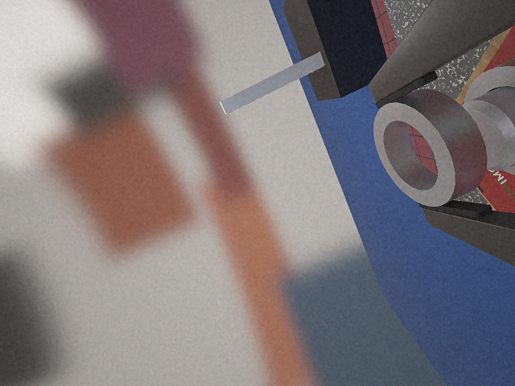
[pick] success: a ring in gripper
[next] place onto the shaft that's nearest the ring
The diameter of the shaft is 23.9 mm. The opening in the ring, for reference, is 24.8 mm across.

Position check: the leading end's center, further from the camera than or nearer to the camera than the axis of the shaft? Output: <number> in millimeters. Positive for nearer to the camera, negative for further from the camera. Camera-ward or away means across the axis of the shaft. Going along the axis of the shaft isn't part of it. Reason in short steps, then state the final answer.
Leading end at (434, 143), shaft at (476, 139)
Gap along the axis ≈ 11.3 mm
Pushed straight on, it lands at (468, 128)
Its miss has a component of 1.3 px further from the camera
Scale that way ≈ 2.24 px/mm
Offset = 1.3 / 2.24 = 0.6 mm
Answer: -0.6
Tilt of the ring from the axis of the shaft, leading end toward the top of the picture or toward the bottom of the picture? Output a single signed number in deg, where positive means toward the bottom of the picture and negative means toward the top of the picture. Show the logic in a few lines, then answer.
Leading end at (434, 143)
10 mm back along its center line: (406, 156)
If it were straight, that would be at (404, 156)
The difference has a component of 1.0 px toward the bottom of the picture
At about 3.07 px/mm, that's 1.0 / 3.07 = 0.3 mm
Its back end leans asin(0.3 / 10) = 2° that way, so its leading end points toward the top of the picture
Answer: -2
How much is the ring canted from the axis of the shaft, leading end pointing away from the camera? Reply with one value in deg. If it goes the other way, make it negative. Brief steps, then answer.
Leading end at (434, 143)
10 mm back along its center line: (406, 156)
If it were straight, that would be at (404, 156)
The difference has a component of 1.3 px nearer to the camera
At about 1.38 px/mm, that's 1.3 / 1.38 = 0.9 mm
Its back end leans asin(0.9 / 10) = 5° that way, so its leading end points further from the camera
Answer: 5
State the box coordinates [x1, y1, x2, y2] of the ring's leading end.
[396, 88, 488, 193]
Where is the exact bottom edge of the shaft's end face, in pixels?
(492, 167)
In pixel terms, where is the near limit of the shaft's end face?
(500, 129)
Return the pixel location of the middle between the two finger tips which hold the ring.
(403, 153)
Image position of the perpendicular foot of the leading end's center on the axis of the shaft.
(441, 154)
